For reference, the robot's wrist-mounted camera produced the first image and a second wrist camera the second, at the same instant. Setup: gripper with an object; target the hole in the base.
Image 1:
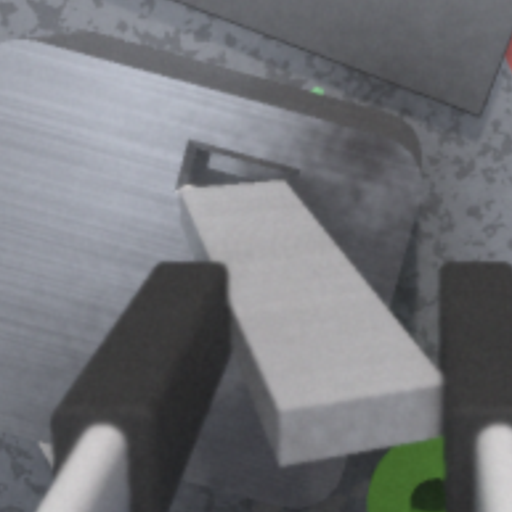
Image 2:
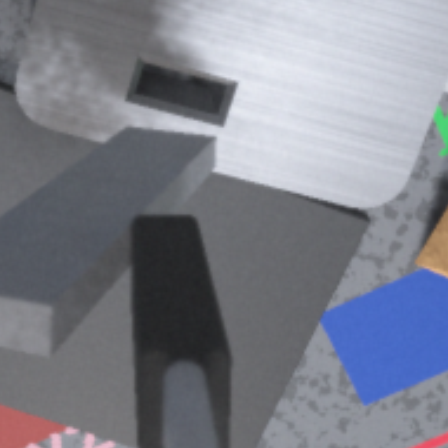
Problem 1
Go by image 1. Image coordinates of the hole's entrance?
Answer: (237, 180)
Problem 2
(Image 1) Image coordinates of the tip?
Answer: (232, 201)
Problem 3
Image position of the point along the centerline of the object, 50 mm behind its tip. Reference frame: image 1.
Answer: (308, 327)
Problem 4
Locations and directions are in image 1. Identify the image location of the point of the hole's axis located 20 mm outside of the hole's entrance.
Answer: (216, 203)
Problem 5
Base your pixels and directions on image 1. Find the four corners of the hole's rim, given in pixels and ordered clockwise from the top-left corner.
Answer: (194, 149), (289, 175), (279, 211), (185, 186)
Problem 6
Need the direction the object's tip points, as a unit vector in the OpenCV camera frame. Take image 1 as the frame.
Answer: [-0.35, -0.17, 0.92]
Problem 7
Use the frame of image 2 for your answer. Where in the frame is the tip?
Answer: (170, 146)
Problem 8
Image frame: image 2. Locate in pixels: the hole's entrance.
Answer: (181, 91)
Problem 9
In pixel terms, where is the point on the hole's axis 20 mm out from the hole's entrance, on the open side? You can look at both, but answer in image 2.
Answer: (189, 125)
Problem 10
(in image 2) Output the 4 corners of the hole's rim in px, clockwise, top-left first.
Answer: (144, 64), (228, 87), (218, 118), (134, 96)
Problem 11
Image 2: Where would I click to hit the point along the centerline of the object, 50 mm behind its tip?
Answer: (62, 243)
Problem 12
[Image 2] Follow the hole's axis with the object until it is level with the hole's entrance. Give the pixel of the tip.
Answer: (162, 98)
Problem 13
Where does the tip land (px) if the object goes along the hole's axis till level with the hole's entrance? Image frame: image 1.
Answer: (257, 172)
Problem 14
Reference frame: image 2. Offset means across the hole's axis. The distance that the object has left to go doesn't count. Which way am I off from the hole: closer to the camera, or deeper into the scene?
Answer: Deeper into the scene.
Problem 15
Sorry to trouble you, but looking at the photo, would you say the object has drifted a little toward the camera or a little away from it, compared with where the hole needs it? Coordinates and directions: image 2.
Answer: away
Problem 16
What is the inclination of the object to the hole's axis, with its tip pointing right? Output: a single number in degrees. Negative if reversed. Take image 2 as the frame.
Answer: +19
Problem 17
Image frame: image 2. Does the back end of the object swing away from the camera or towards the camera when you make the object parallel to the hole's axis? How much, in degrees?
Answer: Away, 11°
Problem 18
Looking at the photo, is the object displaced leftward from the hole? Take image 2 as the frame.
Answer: Yes
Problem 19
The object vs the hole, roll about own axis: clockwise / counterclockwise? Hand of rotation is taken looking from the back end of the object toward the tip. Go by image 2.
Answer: Counterclockwise
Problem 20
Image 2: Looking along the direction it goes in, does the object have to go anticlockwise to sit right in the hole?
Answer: No
